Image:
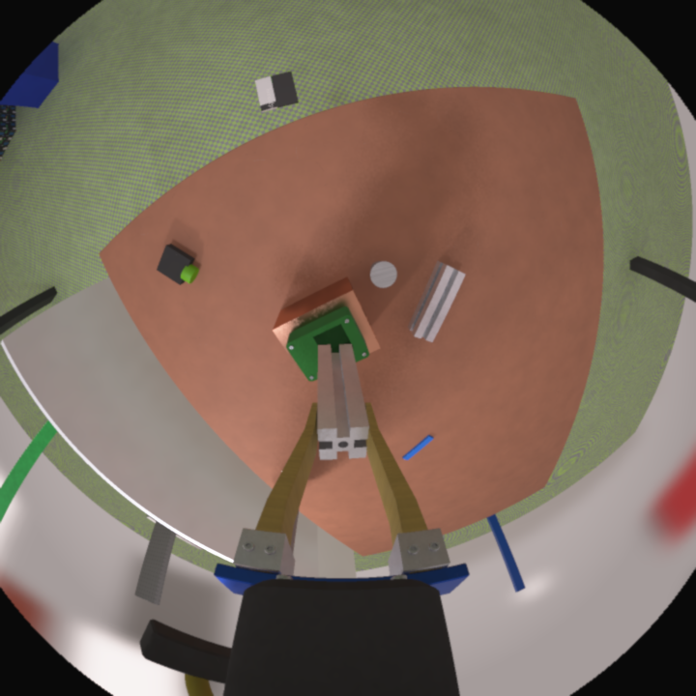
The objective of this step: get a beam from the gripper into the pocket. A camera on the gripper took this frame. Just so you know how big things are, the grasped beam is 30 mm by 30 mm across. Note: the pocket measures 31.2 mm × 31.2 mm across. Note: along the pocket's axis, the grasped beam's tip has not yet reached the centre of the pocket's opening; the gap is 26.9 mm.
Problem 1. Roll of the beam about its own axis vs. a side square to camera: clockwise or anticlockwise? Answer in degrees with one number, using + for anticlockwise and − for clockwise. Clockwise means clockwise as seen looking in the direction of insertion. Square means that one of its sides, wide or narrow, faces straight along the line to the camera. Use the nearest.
-4
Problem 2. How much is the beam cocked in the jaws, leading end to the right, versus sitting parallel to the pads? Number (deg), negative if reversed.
-4
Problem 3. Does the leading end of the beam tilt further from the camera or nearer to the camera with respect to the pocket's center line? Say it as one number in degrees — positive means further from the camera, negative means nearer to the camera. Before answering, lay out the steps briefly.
If it were straight, the beam would be seen about 31° from end-on
It's seen about 31° from end-on
Its tail end leans 31 - 31 = 0°
So: 0
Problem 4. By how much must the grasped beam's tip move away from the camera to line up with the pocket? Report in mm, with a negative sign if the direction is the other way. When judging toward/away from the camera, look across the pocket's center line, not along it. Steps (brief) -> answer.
Leading end at (335, 358), pocket at (333, 342)
Gap along the axis ≈ 26.9 mm
Pushed straight in, it lands at (333, 345)
Its miss has a component of 2.3 px further from the camera
Scale that way ≈ 0.87 px/mm
Offset = 2.3 / 0.87 = 2.6 mm
So: -2.6
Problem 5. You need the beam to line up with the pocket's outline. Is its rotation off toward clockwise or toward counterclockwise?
It's off toward clockwise.
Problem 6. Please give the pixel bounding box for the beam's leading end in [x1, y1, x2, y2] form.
[318, 344, 351, 372]
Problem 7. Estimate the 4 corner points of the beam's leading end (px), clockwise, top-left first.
(318, 345), (351, 344), (350, 371), (319, 372)
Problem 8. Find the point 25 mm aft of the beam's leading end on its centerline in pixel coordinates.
(336, 374)
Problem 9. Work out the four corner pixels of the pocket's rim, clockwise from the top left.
(312, 337), (340, 323), (354, 348), (327, 360)
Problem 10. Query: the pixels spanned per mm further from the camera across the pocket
0.9
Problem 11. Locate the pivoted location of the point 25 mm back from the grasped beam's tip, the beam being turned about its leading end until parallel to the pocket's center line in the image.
(336, 374)
